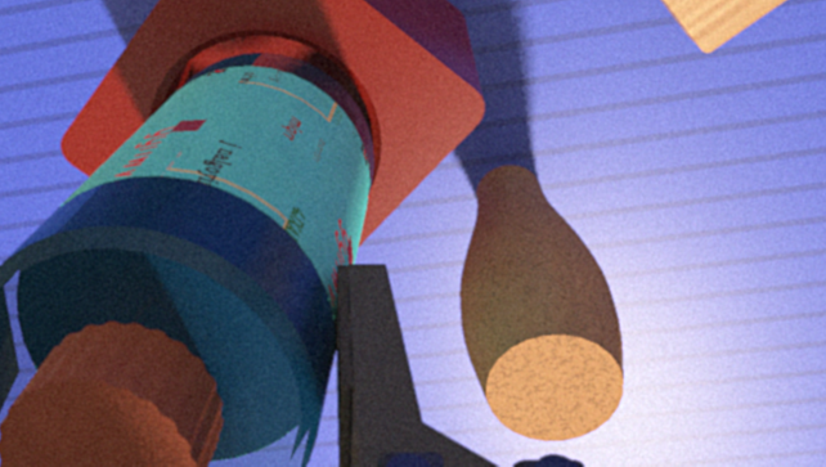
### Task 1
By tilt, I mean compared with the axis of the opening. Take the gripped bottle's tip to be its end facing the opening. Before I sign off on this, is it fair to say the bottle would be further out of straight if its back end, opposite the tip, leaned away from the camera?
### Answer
No
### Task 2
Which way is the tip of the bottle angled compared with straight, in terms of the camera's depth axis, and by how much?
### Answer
Away from the camera, 4°
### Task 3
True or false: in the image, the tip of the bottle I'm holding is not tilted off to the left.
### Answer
True
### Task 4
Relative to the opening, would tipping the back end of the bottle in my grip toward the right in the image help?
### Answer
Yes
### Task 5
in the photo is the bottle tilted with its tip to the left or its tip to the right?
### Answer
right
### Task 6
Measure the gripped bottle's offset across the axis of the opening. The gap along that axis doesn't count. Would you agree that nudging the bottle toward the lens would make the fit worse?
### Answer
No
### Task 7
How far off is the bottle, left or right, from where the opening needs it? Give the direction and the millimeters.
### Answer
1.7 mm right
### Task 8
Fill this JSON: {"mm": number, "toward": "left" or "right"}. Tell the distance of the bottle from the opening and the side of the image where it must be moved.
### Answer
{"mm": 1.7, "toward": "left"}
